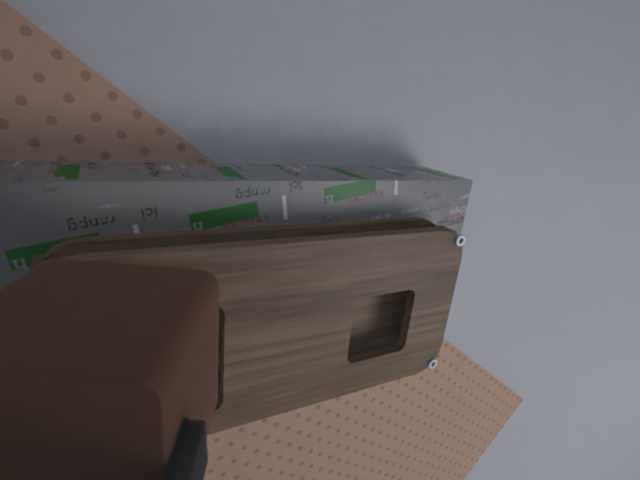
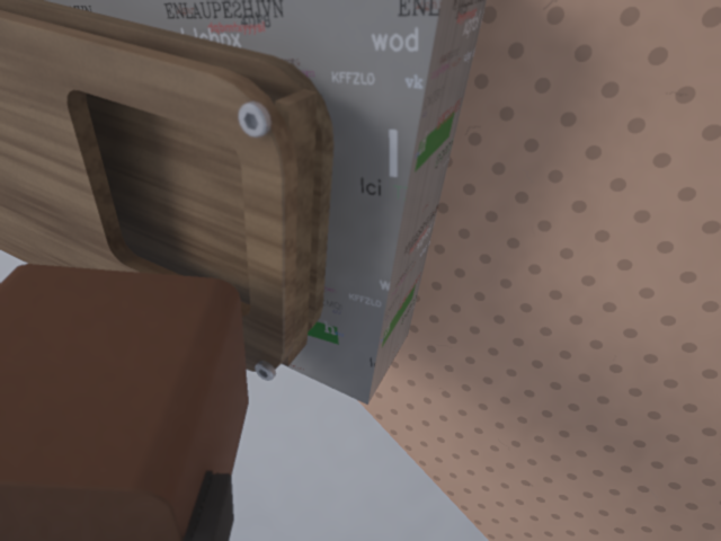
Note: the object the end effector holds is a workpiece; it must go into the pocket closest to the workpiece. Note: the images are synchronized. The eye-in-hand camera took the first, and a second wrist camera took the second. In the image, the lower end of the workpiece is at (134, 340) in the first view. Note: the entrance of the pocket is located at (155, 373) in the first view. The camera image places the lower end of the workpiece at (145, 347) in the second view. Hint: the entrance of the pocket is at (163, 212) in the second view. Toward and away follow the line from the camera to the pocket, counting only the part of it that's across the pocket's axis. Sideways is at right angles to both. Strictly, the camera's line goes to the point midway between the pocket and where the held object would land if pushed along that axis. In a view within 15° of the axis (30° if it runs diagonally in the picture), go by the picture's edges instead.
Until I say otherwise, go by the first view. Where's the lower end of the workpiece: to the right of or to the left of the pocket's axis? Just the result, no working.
Left
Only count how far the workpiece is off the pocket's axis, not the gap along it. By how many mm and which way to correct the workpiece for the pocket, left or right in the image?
4 mm right
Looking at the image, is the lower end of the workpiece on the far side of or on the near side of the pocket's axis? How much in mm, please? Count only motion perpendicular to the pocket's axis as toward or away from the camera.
27 mm to the near side
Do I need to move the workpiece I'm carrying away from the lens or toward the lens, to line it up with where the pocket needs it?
I need to move it away from the lens.
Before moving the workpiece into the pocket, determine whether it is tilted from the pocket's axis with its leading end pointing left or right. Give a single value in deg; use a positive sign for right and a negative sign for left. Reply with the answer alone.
26
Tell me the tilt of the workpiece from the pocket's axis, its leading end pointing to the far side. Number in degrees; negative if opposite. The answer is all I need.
3
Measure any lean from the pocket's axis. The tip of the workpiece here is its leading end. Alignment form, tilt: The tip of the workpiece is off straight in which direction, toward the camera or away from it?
The tip is off straight by 3° away from the camera.
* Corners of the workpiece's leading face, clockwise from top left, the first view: (36, 256), (219, 270), (217, 411), (58, 403)
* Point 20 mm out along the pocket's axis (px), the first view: (163, 413)
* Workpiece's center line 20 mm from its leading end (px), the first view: (99, 388)
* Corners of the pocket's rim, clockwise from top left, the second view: (60, 84), (239, 140), (251, 322), (112, 259)
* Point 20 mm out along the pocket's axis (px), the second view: (88, 253)
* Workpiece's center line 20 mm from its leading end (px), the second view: (108, 421)
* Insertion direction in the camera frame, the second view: [0.43, -0.52, 0.74]
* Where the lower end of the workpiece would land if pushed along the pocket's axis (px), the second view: (198, 304)
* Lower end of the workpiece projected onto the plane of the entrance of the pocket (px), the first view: (130, 309)
